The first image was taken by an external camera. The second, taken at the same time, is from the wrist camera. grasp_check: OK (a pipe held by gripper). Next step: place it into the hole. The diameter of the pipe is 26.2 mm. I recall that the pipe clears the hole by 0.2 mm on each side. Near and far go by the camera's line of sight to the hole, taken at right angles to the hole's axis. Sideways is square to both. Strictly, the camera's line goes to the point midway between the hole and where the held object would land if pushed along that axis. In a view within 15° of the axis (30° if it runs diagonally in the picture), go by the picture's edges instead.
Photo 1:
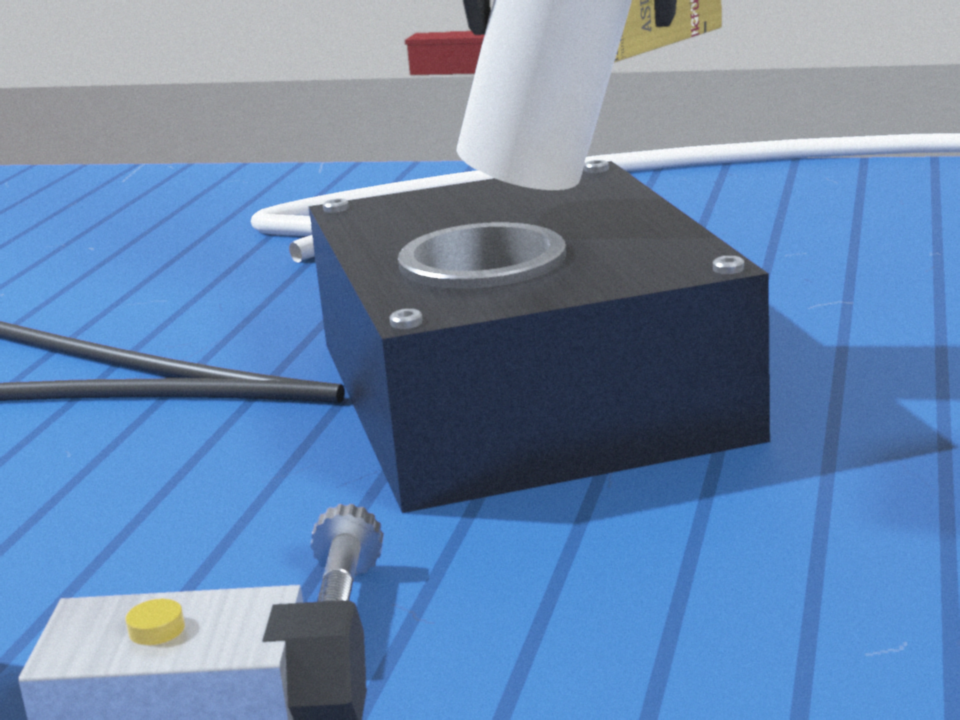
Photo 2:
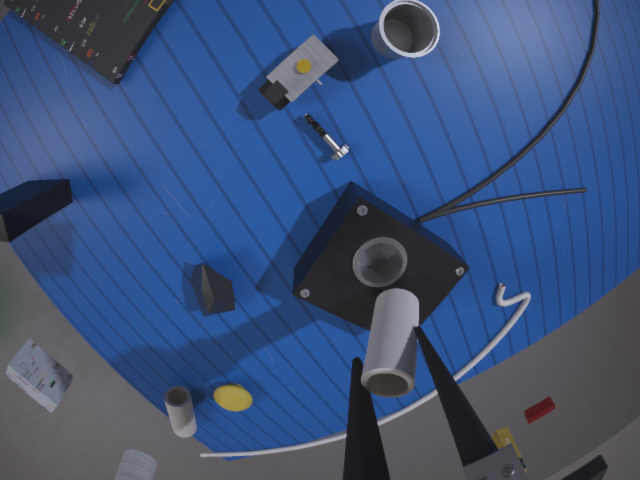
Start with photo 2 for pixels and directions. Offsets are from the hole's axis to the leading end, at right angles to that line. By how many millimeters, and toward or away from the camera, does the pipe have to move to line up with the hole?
25.0 mm toward the camera.
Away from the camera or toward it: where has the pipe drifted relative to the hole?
Away from it
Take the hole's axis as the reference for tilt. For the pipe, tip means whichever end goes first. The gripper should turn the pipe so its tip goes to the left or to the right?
So the tip goes to the left.
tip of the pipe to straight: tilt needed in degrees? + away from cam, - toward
+2.1°
